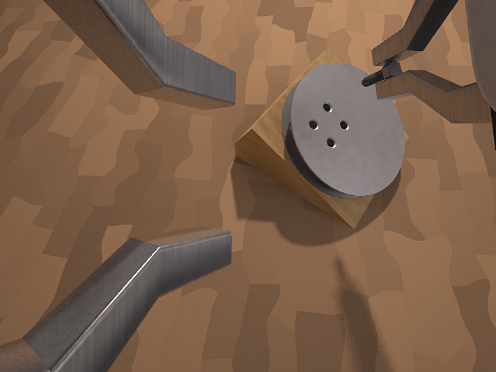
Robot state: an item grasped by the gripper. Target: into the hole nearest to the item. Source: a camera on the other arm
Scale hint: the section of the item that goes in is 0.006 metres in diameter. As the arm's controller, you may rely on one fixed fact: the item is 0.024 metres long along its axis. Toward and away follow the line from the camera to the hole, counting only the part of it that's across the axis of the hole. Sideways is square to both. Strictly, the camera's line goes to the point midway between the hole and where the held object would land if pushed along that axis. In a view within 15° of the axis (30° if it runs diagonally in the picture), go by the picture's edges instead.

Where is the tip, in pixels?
(365, 82)
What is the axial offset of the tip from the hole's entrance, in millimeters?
41.9 mm
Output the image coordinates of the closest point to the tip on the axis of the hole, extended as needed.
(367, 80)
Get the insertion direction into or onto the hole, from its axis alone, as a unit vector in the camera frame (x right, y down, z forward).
[-0.38, 0.21, 0.90]
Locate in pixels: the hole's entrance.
(327, 107)
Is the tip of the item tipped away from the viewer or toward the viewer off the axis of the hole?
away
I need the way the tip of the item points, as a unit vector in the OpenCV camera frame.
[-0.35, 0.04, 0.94]
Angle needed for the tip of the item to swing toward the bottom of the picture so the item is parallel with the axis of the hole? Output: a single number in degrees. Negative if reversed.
7
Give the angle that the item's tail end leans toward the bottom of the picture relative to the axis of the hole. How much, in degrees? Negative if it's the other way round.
7
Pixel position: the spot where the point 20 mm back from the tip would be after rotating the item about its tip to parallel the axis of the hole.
(390, 65)
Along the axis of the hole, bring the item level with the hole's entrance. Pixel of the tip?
(325, 108)
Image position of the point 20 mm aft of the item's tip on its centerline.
(389, 71)
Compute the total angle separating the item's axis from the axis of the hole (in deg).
10 degrees
